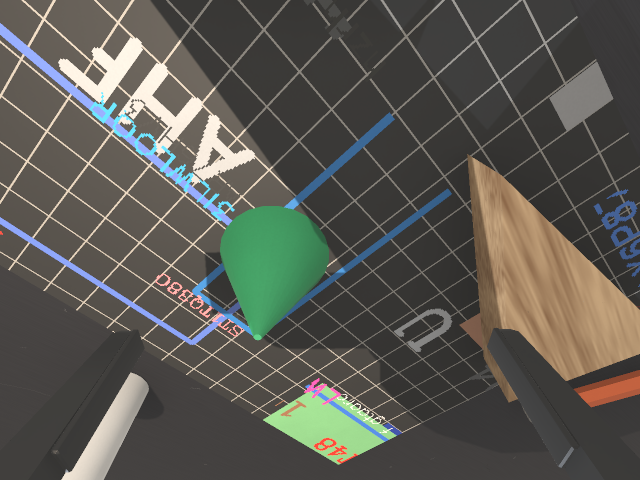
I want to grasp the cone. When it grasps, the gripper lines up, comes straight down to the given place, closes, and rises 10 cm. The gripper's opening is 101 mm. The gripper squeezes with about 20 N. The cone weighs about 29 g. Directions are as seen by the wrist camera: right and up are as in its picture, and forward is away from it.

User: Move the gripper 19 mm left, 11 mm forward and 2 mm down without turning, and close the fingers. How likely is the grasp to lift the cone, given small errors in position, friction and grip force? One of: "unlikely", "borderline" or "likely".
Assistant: borderline

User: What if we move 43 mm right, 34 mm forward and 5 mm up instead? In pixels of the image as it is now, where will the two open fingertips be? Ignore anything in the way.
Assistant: (298, 298) and (551, 297)

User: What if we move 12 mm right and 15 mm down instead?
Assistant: (182, 388) and (529, 386)

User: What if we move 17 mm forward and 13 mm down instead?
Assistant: (169, 360) and (463, 359)

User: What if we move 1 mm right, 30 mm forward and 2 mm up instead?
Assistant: (187, 308) and (451, 307)

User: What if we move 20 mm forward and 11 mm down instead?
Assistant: (173, 353) and (459, 352)

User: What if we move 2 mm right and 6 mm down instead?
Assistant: (149, 358) and (497, 356)
